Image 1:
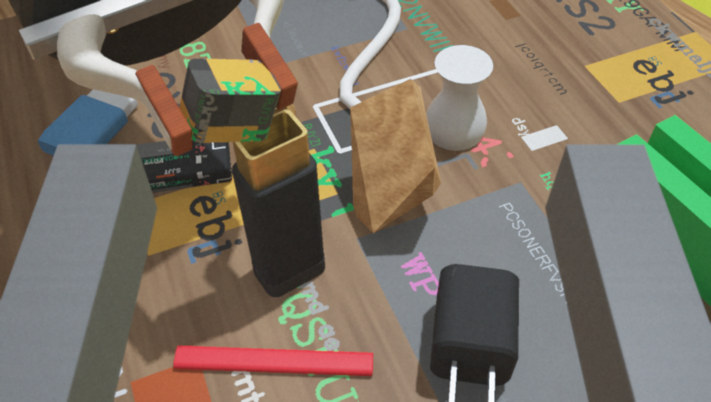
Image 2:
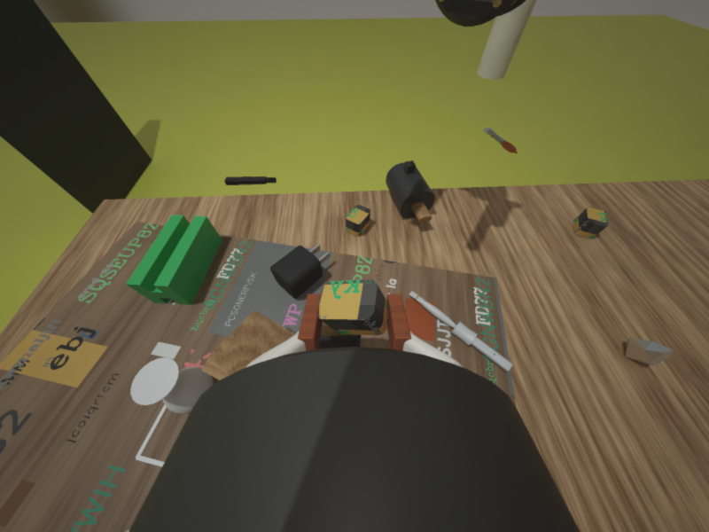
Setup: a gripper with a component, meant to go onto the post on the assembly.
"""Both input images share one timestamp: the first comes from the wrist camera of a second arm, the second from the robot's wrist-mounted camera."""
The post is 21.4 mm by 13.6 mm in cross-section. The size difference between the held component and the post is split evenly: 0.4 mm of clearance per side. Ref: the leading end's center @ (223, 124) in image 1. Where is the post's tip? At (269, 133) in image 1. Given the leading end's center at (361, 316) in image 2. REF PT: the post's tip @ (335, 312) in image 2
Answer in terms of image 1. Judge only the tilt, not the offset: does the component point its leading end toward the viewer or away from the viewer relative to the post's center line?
toward
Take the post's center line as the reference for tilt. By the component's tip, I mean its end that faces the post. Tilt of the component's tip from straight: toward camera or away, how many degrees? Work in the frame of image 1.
Toward, 6°
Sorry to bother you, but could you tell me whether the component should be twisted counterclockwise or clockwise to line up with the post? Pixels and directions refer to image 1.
Counterclockwise
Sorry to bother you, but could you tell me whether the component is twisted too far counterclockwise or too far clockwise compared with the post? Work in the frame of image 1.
Clockwise
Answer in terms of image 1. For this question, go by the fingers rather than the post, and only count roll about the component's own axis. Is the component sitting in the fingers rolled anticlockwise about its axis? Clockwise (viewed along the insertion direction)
no
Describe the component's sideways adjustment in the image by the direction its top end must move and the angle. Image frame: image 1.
Left, 20°
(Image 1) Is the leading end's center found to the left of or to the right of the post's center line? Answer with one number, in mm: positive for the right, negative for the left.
-13.4
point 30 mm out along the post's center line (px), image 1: (258, 59)
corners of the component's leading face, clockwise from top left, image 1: (175, 107), (252, 107), (270, 141), (190, 144)
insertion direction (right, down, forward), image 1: [0.01, 0.63, 0.78]
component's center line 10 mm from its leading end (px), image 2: (353, 307)
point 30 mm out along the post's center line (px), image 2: (330, 281)
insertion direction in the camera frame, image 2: [0.00, 0.56, 0.83]
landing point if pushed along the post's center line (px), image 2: (361, 322)
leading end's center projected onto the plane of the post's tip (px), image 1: (226, 140)
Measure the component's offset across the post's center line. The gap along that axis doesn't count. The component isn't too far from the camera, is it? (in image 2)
No, it isn't.
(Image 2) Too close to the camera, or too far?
Too close.
